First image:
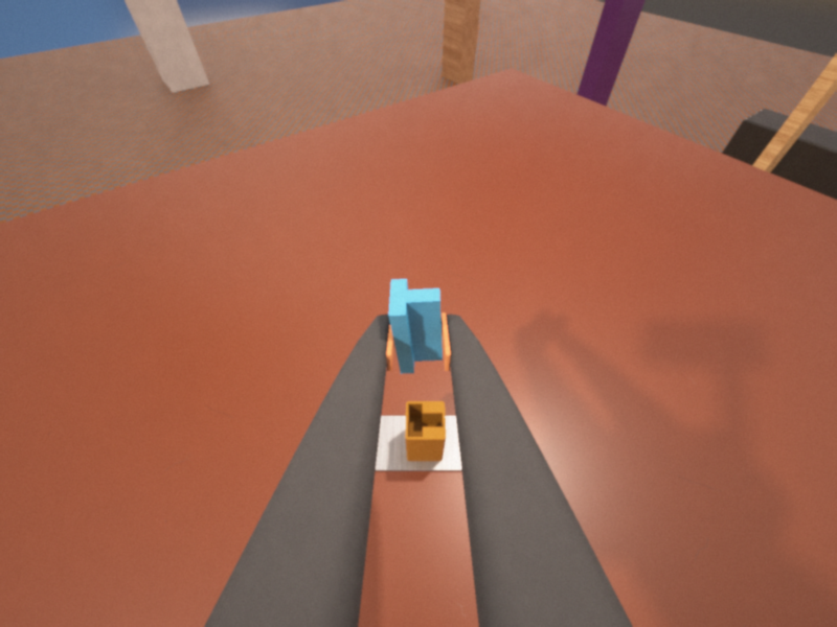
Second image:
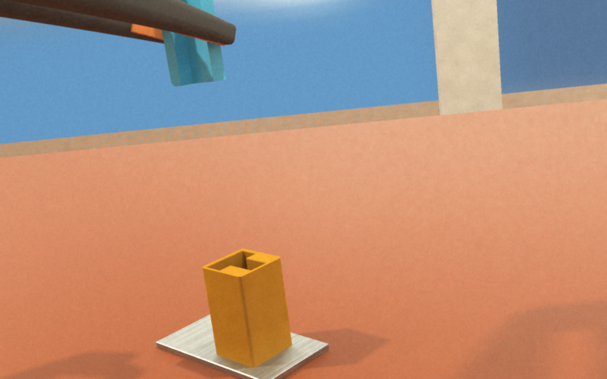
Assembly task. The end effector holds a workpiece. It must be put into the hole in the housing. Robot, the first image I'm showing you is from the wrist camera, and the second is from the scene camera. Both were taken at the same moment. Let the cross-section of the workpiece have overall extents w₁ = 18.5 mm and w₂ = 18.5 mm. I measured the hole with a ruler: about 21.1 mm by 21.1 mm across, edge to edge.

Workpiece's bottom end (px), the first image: (421, 355)
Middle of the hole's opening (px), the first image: (425, 419)
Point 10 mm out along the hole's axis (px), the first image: (425, 412)
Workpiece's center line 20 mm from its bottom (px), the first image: (418, 327)
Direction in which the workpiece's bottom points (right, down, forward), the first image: [0.07, 0.66, 0.75]
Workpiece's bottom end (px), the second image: (204, 81)
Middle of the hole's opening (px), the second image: (241, 262)
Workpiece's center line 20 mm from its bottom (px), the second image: (195, 30)
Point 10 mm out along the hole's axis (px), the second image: (238, 239)
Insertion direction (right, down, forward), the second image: [0.12, 0.96, 0.27]
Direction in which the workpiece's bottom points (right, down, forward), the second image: [0.15, 0.97, 0.19]
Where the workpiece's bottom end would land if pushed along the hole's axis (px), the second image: (232, 263)
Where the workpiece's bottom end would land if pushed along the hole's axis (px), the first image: (420, 423)
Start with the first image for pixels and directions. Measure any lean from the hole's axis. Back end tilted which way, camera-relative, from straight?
Away from the camera.
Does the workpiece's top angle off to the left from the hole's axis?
Yes
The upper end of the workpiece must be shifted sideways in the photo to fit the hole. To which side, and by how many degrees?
Right, 4°
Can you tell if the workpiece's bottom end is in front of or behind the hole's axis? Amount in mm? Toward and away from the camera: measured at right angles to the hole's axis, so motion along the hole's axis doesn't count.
In front, 2.7 mm
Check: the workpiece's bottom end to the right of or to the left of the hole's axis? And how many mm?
Left, 2.7 mm
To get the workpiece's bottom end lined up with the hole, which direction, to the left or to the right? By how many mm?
Right, 2.7 mm
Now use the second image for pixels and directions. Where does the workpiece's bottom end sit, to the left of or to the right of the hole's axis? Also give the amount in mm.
Left, 3.8 mm
